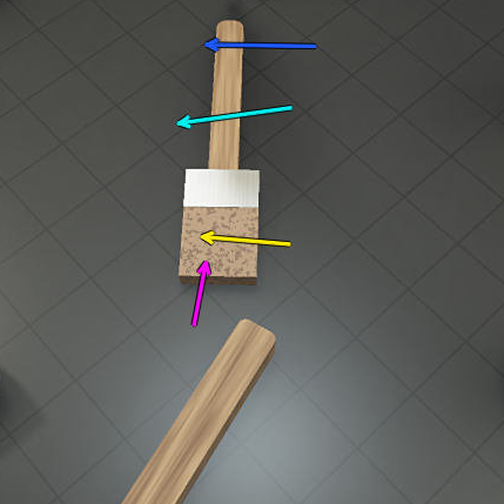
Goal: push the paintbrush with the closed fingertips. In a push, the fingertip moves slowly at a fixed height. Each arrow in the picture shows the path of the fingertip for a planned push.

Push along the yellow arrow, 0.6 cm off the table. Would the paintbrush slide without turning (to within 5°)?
No.
